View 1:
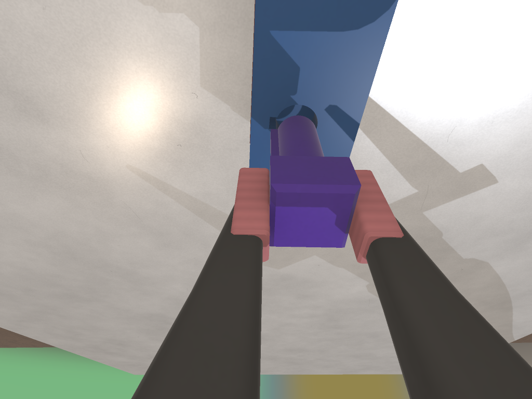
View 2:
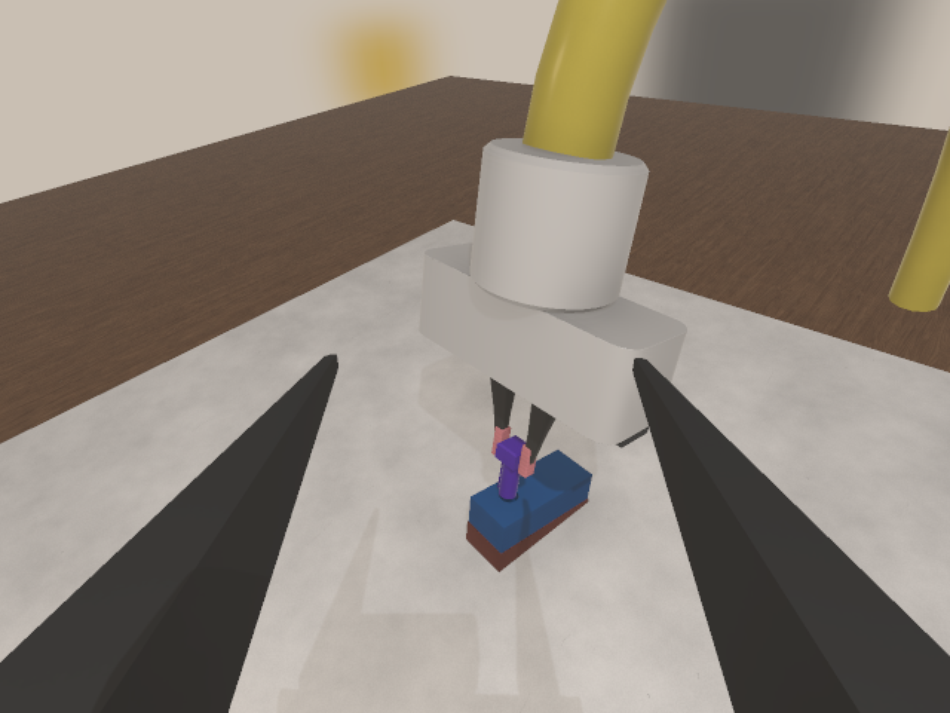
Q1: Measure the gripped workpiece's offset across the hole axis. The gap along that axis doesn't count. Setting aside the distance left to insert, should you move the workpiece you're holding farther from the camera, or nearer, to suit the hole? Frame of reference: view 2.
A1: Farther
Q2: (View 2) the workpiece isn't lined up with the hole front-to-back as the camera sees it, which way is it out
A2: forward, toward the camera
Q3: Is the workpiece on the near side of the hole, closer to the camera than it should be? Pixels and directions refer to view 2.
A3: Yes
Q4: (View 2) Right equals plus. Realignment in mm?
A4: 1.0 mm
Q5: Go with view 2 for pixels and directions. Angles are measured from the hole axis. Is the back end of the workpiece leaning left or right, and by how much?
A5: Right, 2°
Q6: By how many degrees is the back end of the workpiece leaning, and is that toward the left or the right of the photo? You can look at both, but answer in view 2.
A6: 2°, toward the right.
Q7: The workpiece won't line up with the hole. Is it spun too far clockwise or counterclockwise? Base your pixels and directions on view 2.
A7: It's spun 3° too far counterclockwise.
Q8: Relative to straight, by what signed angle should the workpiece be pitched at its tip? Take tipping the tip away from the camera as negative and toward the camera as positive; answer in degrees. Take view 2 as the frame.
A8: -4°
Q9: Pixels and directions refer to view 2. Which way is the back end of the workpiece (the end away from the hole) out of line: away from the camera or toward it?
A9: Away from the camera
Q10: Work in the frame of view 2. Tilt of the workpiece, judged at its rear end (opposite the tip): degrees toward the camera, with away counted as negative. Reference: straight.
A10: -4°
